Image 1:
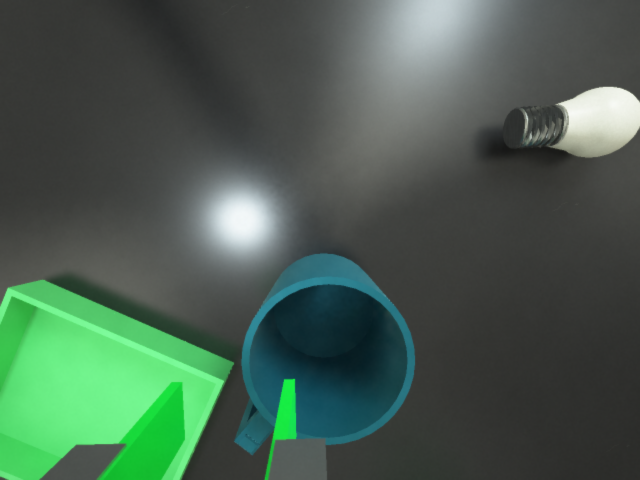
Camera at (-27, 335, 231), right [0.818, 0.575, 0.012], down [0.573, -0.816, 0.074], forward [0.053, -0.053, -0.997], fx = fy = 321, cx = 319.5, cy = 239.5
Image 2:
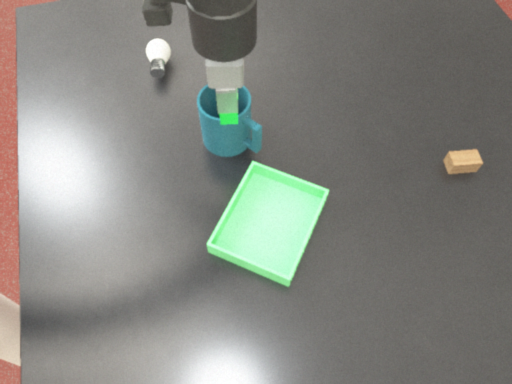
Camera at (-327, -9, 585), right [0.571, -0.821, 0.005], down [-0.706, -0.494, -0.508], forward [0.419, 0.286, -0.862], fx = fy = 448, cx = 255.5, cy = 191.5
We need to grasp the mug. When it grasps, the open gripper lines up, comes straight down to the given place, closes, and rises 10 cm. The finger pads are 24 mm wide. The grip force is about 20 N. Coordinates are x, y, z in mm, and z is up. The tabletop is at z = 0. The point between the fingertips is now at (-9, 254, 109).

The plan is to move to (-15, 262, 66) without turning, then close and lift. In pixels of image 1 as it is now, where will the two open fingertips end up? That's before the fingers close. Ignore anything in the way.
(217, 343) and (293, 341)

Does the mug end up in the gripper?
Yes

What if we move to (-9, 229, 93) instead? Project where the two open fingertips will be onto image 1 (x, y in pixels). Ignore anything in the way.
(166, 434) and (256, 432)

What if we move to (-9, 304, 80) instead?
(266, 291) and (350, 290)
